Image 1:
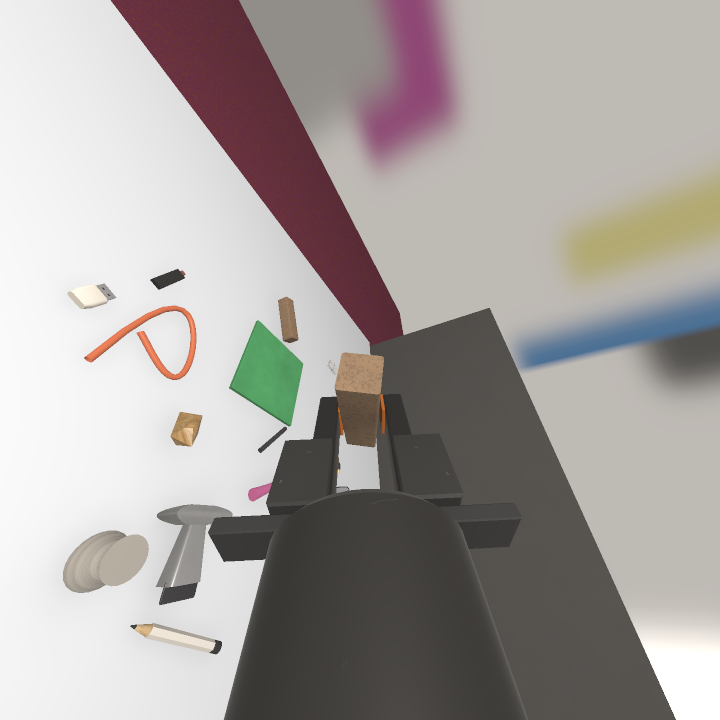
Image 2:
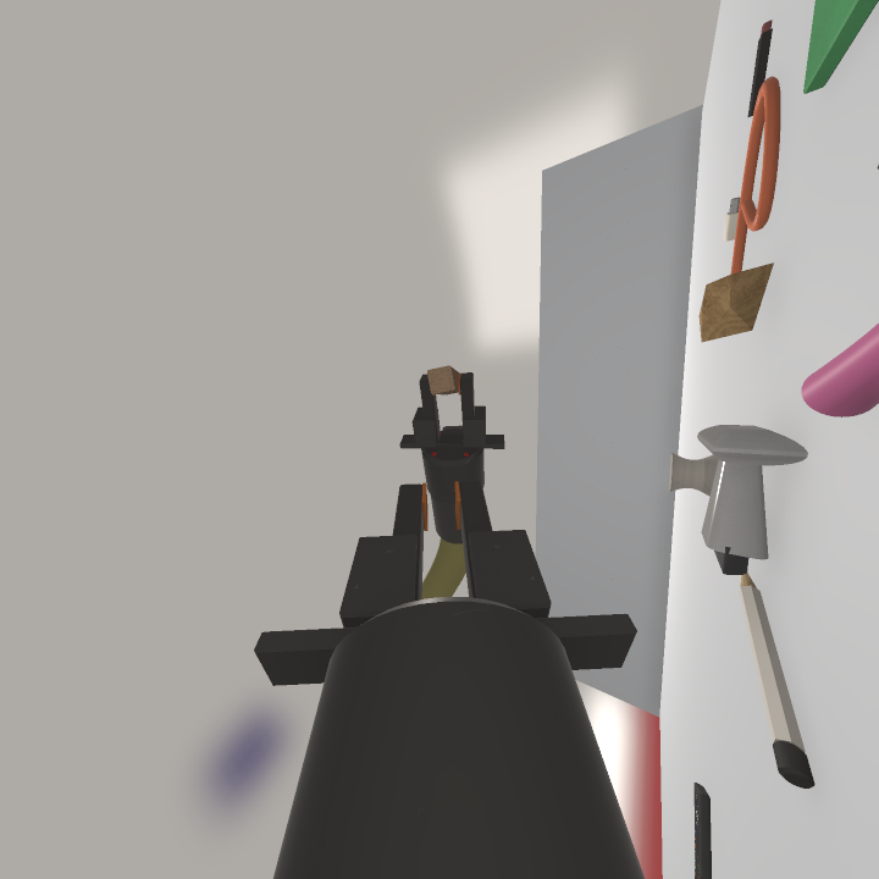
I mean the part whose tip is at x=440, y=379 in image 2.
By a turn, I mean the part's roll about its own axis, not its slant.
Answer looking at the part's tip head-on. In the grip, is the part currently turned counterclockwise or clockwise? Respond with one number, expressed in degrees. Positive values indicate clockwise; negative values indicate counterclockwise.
-10
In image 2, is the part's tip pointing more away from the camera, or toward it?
Toward
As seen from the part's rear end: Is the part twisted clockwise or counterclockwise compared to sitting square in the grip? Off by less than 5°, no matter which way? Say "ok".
Clockwise
